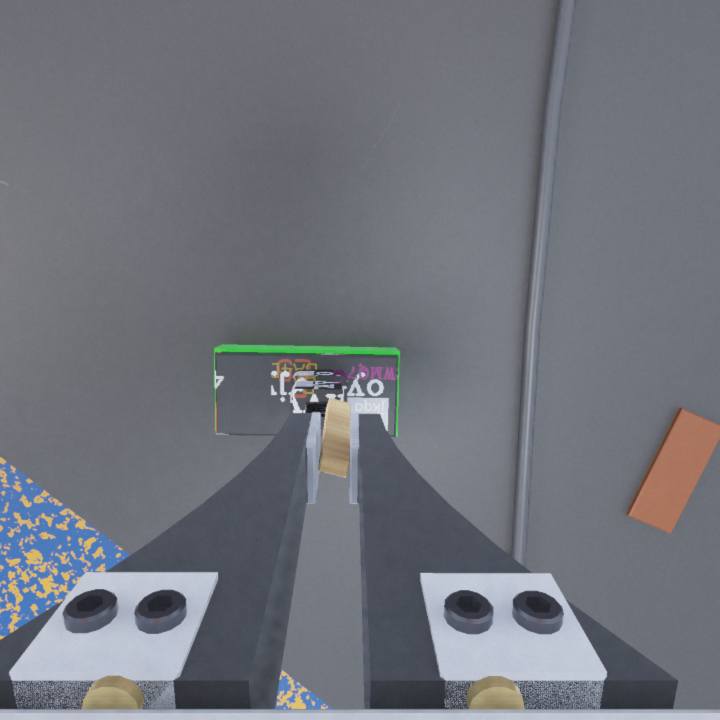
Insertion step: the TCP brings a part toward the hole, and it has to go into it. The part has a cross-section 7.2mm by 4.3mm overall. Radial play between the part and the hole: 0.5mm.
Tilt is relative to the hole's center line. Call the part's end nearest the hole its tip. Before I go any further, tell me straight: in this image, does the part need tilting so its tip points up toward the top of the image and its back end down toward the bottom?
No

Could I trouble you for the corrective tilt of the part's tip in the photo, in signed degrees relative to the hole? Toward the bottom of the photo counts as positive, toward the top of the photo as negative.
+7°

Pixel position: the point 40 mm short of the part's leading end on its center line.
[334, 457]

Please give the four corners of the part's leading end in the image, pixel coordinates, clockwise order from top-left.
[330, 398], [349, 403], [346, 413], [327, 408]

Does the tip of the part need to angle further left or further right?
Further left

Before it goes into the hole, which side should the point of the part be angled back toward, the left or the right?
It should be angled back toward the left.

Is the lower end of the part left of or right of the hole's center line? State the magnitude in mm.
right, 6.7 mm

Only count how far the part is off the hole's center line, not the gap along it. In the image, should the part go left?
Yes

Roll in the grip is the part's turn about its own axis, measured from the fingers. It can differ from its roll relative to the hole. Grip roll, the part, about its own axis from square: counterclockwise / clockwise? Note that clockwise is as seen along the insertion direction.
clockwise

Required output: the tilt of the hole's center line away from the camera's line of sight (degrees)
13 degrees

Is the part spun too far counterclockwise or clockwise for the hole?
Clockwise

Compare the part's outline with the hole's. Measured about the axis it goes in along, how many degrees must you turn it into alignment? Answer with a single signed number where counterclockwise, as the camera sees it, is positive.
+15 degrees

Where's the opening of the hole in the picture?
[317, 409]

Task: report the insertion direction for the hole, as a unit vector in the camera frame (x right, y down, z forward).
[-0.05, -0.13, 0.99]

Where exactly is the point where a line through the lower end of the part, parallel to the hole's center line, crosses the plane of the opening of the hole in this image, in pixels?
[338, 405]

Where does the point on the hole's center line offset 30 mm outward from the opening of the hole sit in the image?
[315, 433]

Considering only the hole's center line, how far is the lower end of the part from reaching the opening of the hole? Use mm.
Hard to tell when looking along the axis: roughly 0 to 11 mm. A look from the side would help.

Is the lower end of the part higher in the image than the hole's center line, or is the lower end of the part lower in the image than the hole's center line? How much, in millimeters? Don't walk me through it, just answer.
higher, 1.1 mm

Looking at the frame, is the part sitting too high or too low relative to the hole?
Too high

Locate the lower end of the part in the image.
[338, 406]
